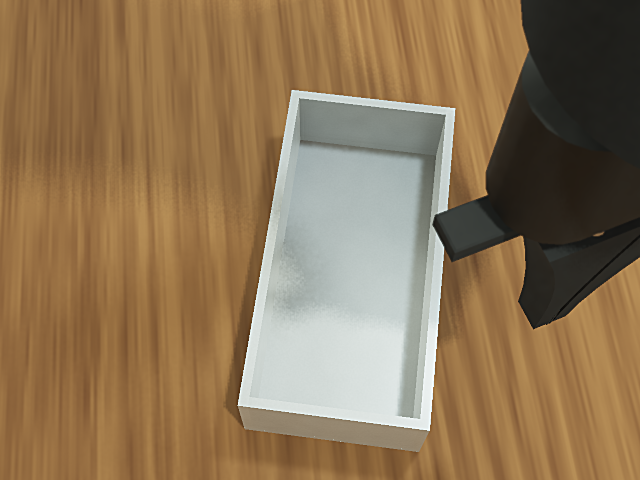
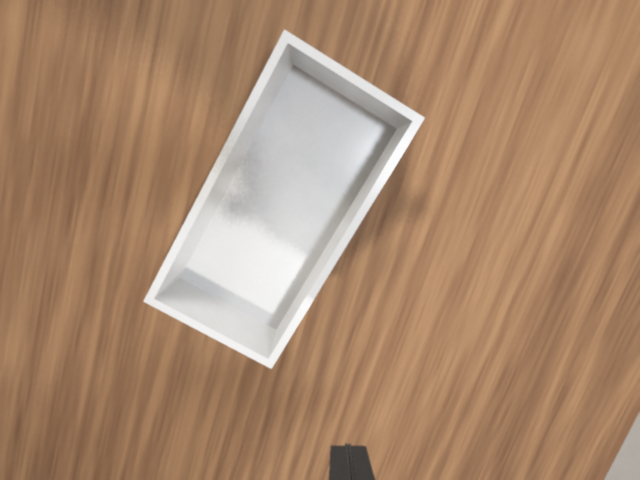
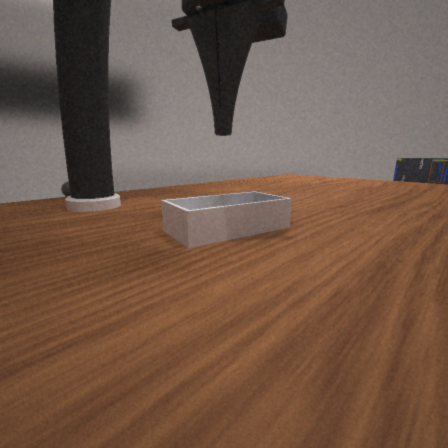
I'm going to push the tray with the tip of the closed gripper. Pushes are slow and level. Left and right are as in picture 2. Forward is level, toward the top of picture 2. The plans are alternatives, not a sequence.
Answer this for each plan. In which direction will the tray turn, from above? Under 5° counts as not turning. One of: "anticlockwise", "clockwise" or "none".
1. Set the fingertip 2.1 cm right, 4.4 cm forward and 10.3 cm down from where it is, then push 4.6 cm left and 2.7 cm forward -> none
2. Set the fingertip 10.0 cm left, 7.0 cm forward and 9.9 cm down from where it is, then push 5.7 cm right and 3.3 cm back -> anticlockwise
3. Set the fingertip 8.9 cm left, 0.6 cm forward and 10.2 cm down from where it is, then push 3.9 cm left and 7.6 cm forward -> clockwise
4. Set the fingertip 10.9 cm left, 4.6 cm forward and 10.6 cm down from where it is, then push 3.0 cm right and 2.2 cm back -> anticlockwise
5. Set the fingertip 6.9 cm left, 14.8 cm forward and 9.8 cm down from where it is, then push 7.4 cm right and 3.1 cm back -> clockwise
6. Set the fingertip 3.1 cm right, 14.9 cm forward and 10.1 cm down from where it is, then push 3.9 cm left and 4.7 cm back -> none
